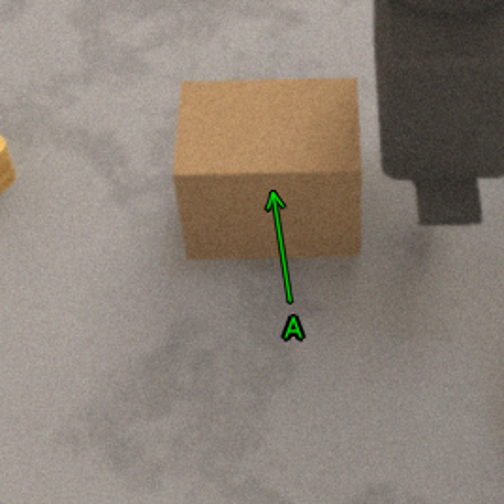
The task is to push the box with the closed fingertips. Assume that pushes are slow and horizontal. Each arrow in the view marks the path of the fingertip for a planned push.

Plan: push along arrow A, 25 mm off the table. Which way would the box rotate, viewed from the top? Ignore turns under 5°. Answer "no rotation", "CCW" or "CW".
no rotation
